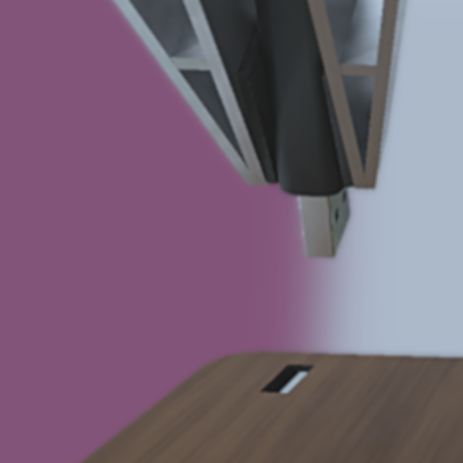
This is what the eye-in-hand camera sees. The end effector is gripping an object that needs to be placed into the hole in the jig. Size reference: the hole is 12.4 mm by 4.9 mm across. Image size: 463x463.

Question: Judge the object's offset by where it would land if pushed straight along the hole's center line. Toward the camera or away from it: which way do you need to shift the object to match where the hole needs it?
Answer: Away
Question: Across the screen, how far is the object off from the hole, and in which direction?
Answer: 7.7 mm to the right
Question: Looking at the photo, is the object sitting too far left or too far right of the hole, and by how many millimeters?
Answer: Too far right, 7.7 mm
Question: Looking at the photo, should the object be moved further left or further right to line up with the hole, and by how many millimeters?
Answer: Further left, 7.7 mm
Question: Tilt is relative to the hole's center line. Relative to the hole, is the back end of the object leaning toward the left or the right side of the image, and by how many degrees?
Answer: Toward the left side, 3 degrees
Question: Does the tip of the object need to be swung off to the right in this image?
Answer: No.
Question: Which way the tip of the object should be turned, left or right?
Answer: It should be turned to the left.
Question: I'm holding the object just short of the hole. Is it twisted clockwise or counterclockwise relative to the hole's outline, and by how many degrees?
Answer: Counterclockwise, 5 degrees.
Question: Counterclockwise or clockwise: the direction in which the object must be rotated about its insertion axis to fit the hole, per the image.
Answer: clockwise
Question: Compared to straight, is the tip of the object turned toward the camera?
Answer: No
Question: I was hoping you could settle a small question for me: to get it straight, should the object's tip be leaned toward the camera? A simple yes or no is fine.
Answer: Yes
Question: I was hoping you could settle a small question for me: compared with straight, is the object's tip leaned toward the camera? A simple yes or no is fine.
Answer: No
